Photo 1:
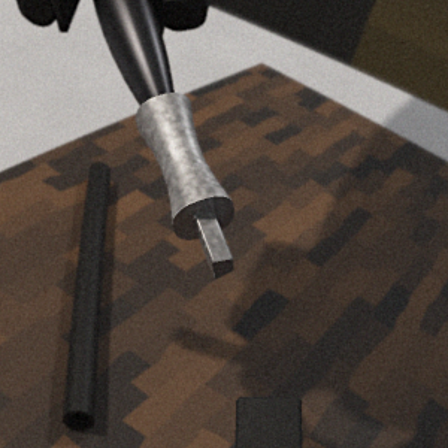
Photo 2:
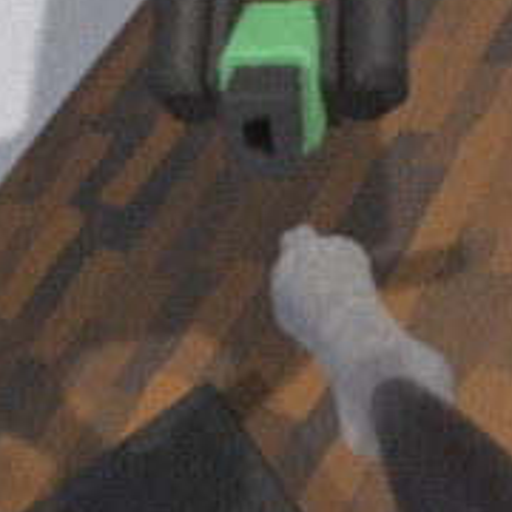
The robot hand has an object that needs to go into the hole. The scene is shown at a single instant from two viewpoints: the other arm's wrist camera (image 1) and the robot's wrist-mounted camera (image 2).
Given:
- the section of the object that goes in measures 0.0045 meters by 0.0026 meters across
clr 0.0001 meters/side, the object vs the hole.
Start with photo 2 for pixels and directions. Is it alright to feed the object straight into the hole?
No. Tilt the object's rear end 20 degrees left and 8 degrees to the far side, pivoting on its tip. Move the object 0.0058 m left. Then guide it straight in.
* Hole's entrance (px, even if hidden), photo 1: (268, 408)
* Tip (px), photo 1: (223, 268)
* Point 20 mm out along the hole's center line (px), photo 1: (268, 245)
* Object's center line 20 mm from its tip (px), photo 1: (174, 143)
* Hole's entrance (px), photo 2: (258, 139)
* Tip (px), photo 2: (297, 249)
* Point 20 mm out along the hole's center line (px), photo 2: (226, 238)
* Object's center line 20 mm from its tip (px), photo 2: (373, 368)
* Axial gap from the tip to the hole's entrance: 0.0181 m
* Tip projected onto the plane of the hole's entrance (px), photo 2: (317, 159)
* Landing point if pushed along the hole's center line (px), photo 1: (219, 413)
